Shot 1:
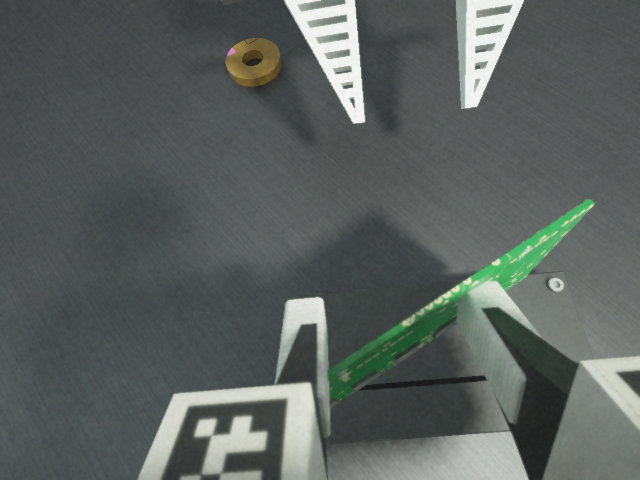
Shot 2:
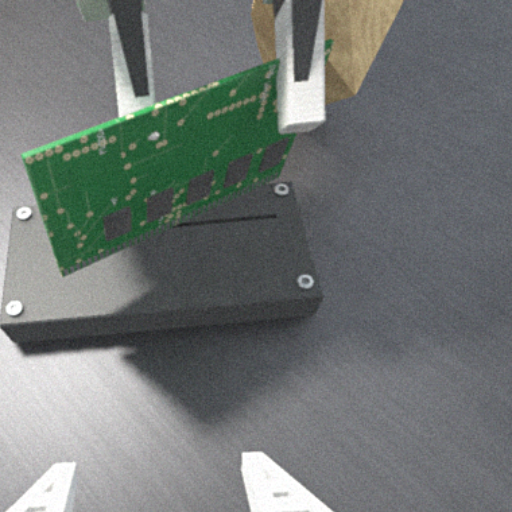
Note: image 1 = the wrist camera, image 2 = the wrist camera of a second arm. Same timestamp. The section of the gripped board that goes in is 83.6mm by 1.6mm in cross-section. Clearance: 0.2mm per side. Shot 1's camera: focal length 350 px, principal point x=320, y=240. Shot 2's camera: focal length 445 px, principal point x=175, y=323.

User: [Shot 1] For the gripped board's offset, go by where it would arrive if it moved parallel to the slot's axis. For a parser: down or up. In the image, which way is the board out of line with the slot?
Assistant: up
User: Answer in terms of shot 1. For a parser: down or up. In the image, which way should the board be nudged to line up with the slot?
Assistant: down
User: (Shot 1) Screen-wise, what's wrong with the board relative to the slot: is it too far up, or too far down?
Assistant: It's too far up on the screen.
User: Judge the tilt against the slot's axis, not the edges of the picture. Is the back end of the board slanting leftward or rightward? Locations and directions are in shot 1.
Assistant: It slants leftward.
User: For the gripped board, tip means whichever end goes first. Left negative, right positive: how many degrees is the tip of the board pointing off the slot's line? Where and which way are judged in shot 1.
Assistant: 7°
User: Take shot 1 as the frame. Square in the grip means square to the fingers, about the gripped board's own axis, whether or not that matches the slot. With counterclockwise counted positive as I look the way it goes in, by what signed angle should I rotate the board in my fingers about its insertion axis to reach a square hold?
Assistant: -26°
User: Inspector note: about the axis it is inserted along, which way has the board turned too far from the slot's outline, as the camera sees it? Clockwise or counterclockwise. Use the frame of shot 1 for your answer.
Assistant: counterclockwise
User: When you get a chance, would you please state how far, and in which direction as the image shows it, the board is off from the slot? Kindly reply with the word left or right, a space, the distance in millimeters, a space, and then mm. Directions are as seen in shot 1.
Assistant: left 5 mm
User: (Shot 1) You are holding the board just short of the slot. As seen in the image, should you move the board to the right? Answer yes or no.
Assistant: Yes
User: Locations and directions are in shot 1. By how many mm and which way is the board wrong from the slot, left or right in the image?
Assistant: 5 mm left
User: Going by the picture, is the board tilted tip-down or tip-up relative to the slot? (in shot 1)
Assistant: tip-down
